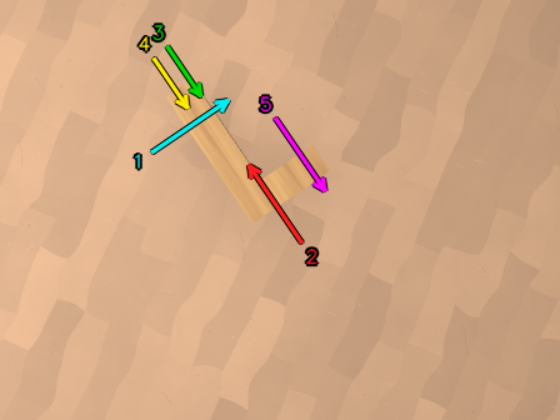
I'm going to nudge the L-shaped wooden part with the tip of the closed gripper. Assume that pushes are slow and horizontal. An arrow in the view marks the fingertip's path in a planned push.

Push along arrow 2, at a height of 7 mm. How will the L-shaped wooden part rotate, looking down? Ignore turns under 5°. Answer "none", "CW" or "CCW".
none
